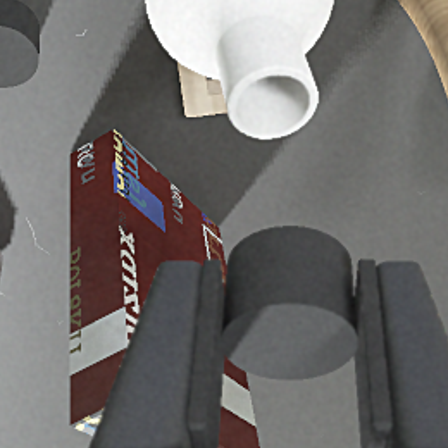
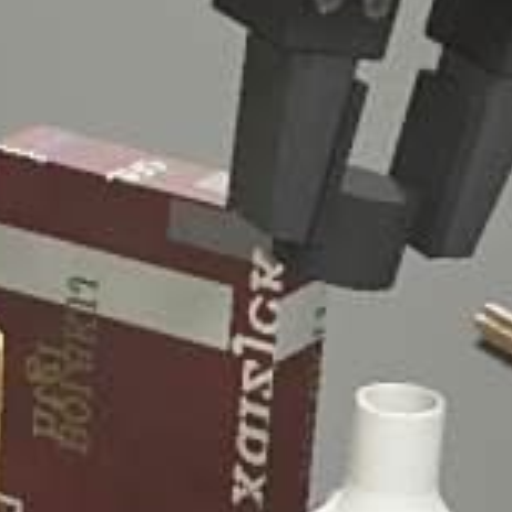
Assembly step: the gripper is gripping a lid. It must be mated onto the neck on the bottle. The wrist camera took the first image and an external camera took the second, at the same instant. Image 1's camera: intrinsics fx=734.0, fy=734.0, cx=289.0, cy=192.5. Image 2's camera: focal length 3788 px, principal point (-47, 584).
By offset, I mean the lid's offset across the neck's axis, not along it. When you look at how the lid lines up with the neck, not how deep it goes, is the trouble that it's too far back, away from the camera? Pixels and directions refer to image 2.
Yes
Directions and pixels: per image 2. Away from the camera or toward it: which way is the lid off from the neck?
away
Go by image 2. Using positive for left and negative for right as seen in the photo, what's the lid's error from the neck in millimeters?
+11.5 mm
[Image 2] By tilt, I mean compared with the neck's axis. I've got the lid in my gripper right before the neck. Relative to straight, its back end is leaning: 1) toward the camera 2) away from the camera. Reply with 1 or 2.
2
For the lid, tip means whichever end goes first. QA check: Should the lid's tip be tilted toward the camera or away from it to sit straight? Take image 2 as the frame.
The tip should be tilted 5.5° away from the camera.
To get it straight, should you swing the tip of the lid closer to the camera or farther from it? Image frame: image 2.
farther
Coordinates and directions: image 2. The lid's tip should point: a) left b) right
b
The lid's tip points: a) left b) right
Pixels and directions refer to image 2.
a
